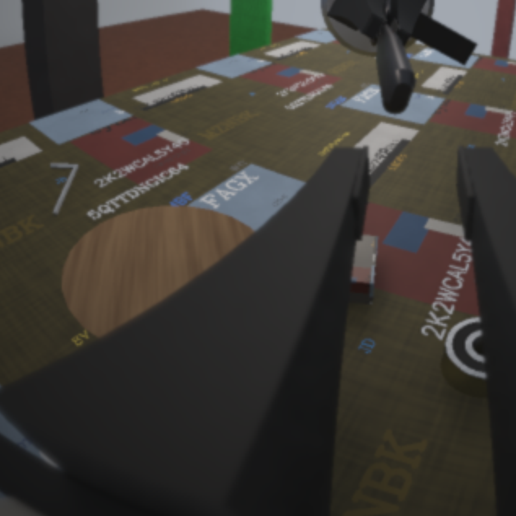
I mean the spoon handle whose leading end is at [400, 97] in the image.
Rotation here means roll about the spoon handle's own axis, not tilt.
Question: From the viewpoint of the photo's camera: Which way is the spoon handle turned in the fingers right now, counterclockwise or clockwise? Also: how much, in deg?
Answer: 11.0 deg counterclockwise
